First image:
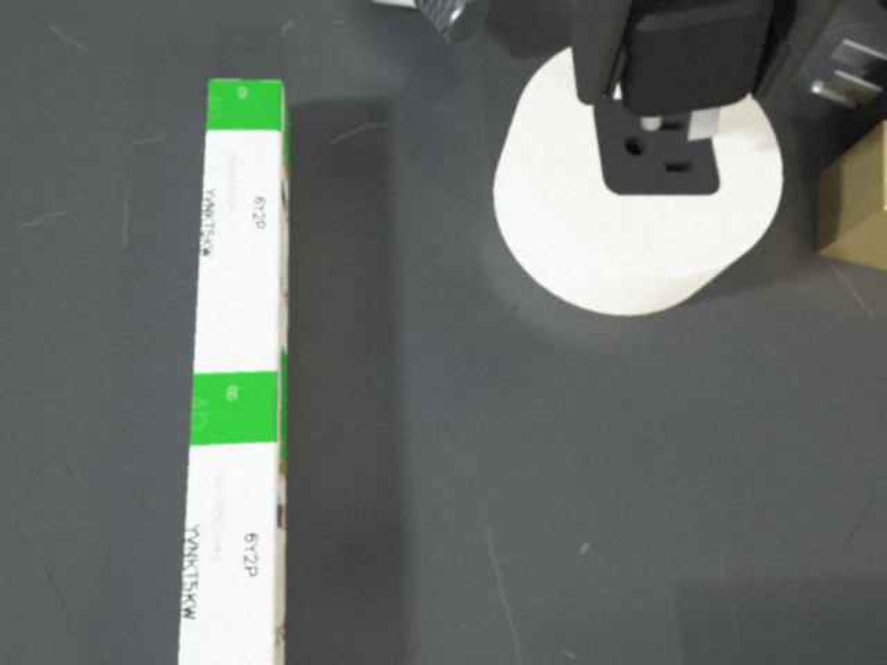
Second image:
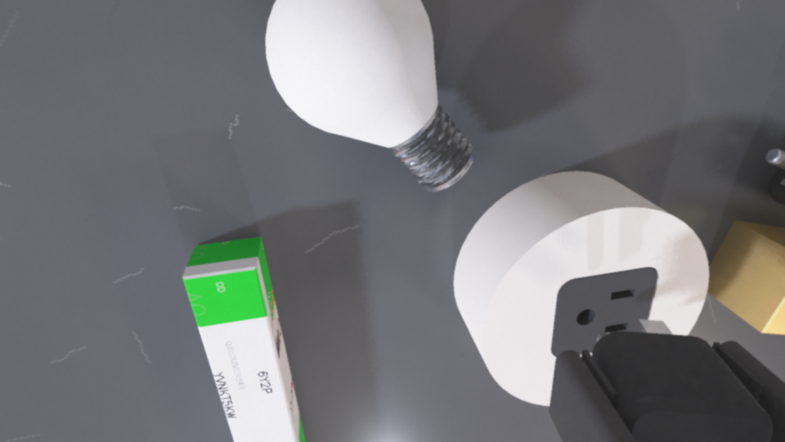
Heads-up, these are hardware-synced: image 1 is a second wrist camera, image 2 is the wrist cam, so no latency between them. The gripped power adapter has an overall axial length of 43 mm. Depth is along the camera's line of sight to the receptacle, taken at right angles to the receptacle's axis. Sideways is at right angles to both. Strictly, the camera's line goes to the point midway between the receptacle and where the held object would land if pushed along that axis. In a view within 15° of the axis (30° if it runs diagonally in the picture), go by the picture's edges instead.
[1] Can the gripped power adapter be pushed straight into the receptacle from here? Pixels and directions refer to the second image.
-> No. Tilt the gripped power adapter's tail end 9° right and 18° to the far side, pivoting on its leading end. Turn it 3° counterclockwise, as seen from its tail end. Then guide it straight in.
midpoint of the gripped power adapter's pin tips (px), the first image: (675, 120)
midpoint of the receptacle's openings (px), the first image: (656, 145)
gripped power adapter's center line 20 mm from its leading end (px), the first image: (682, 58)
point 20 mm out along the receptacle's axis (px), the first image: (690, 97)
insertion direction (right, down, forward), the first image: [-0.10, 0.31, 0.95]
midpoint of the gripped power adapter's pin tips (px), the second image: (626, 340)
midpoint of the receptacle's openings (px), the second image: (603, 314)
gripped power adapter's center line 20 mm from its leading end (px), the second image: (652, 385)
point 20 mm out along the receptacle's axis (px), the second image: (646, 359)
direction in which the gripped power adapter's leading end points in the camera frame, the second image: [0.15, -0.33, 0.93]
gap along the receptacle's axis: 12 mm
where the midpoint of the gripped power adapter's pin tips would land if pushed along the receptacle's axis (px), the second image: (603, 315)
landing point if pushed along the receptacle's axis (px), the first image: (656, 146)
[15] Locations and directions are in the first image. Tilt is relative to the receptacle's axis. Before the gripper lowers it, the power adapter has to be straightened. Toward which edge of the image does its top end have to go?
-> Right
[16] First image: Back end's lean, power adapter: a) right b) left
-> b
